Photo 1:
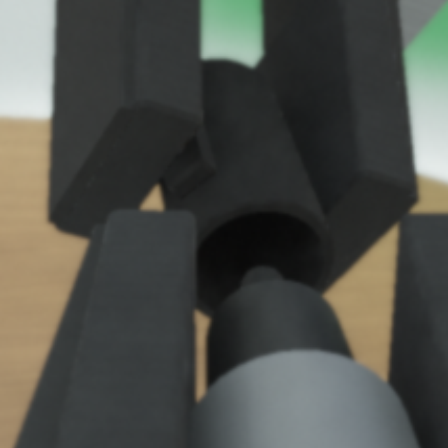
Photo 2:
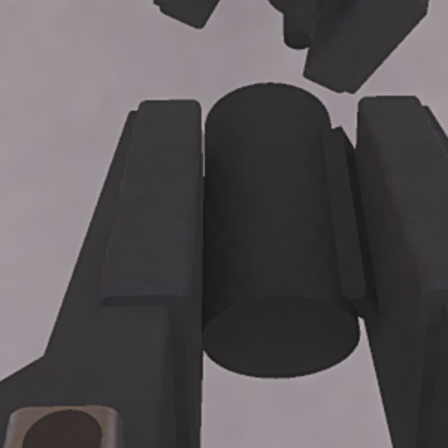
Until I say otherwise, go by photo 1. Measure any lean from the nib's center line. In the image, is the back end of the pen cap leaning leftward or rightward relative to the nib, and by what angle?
Leftward, 4°
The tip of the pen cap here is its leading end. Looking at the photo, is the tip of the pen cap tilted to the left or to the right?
To the right.
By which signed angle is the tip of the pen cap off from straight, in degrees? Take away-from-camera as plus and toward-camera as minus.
+11°
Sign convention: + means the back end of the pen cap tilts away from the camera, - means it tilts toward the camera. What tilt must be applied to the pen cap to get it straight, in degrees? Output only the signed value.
+11
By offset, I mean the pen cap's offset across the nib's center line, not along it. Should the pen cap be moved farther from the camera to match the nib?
No
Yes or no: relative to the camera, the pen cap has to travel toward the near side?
Yes
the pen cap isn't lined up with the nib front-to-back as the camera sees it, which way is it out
back, away from the camera
